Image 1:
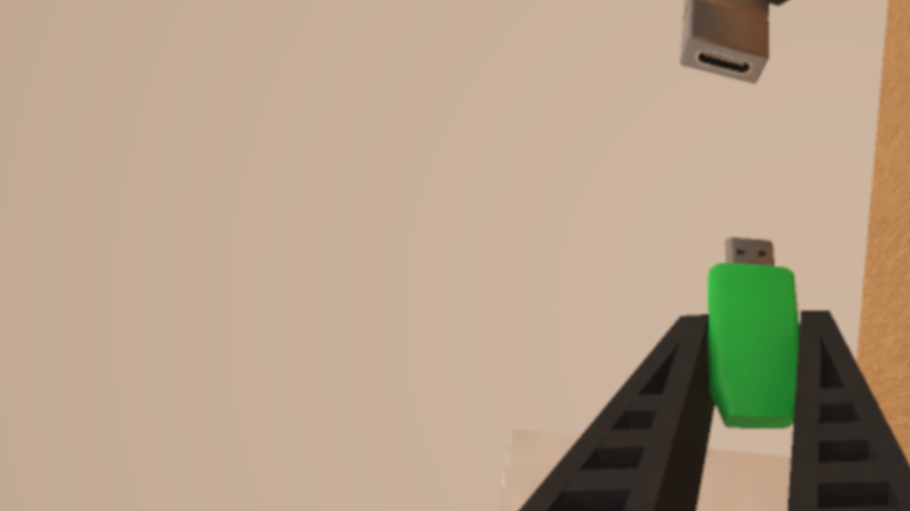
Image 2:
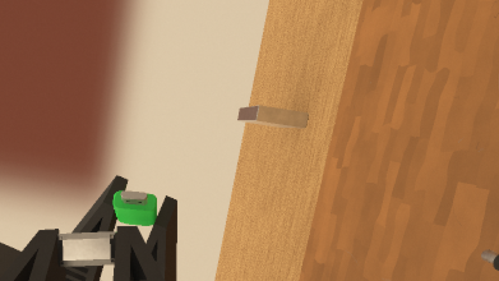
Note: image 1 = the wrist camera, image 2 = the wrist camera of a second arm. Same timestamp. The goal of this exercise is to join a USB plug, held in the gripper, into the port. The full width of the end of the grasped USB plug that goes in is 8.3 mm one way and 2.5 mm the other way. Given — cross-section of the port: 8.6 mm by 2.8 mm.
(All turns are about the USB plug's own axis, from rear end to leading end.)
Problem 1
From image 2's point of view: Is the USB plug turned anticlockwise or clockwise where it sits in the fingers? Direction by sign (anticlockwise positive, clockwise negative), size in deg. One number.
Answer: 16.6

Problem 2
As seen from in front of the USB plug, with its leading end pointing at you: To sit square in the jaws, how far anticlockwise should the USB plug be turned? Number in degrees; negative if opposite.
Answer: -16.6

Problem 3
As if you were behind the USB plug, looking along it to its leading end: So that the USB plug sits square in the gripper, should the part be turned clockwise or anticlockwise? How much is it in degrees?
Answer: 16.6° anticlockwise

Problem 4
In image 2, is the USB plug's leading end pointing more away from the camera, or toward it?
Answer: Toward

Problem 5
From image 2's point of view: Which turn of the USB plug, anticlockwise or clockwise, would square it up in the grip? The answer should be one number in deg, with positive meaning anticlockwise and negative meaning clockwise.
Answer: -16.6
